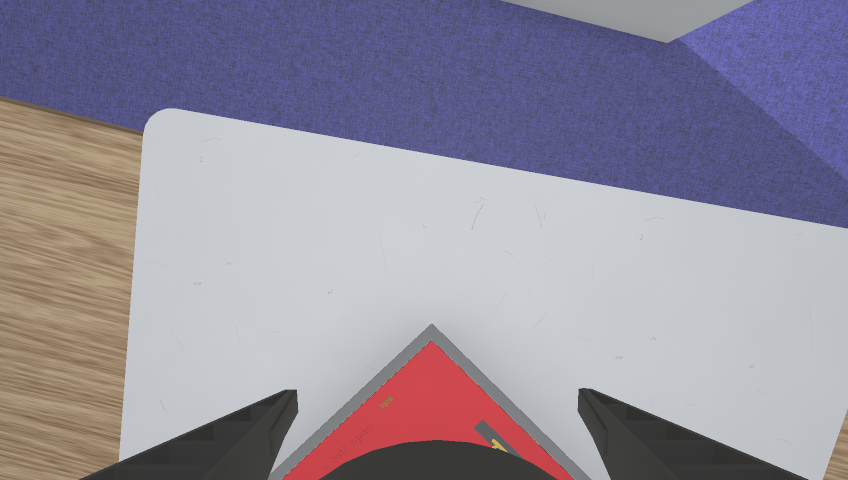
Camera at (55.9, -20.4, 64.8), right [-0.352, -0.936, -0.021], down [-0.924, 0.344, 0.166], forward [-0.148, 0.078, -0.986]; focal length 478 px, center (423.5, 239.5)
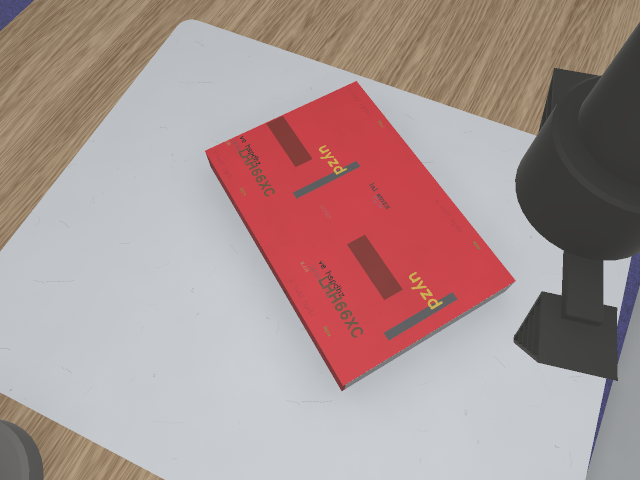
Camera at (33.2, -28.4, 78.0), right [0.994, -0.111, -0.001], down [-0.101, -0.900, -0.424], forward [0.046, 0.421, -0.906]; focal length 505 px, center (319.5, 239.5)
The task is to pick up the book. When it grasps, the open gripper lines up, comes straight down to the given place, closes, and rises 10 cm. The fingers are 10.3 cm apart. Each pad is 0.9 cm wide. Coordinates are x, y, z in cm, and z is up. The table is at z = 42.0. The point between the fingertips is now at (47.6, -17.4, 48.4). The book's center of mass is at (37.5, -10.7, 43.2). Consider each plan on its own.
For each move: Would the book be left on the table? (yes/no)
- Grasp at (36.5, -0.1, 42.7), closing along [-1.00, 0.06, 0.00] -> yes
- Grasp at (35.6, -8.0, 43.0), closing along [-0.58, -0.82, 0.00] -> yes
